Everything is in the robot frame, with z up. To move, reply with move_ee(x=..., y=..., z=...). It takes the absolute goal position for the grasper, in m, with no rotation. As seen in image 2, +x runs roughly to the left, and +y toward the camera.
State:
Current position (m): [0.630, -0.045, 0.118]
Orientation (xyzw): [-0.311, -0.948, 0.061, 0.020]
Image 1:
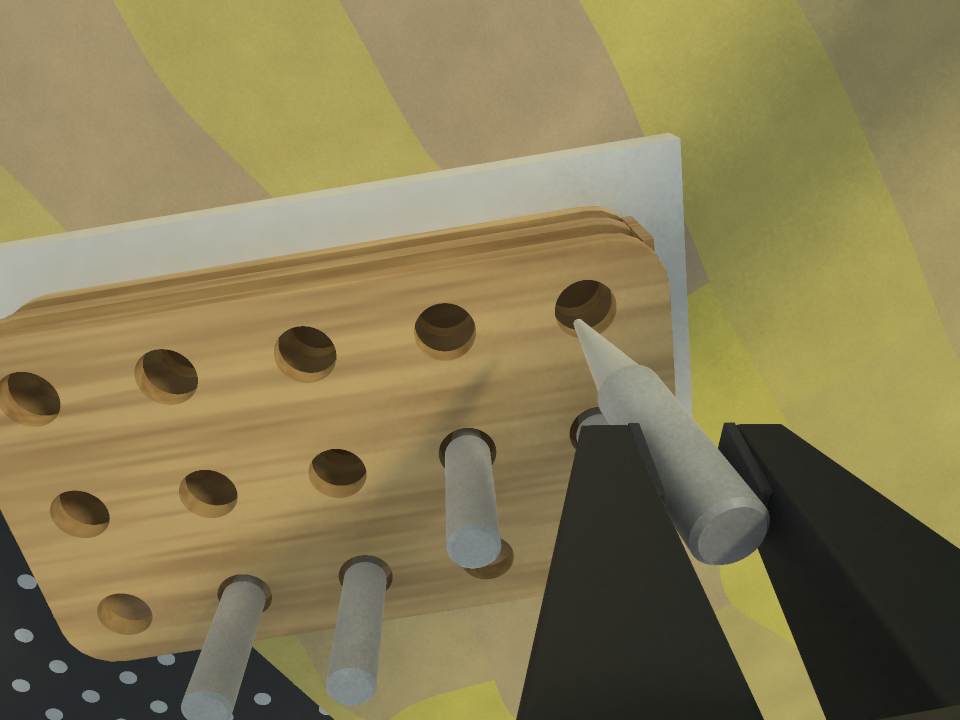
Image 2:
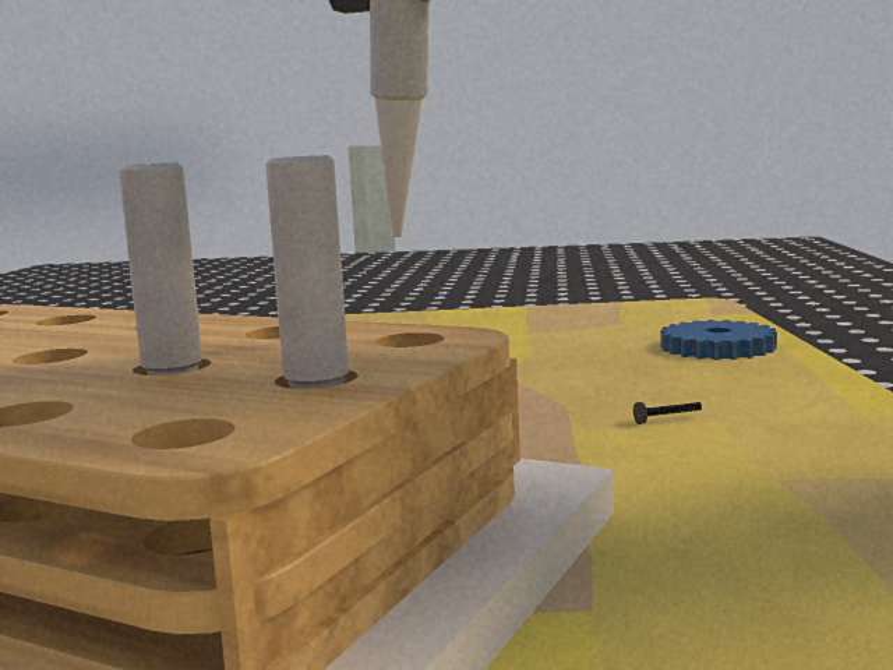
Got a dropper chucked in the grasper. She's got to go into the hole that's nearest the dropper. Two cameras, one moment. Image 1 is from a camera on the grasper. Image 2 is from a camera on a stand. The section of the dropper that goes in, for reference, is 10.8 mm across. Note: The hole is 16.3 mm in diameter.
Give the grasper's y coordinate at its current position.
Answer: -0.045 m
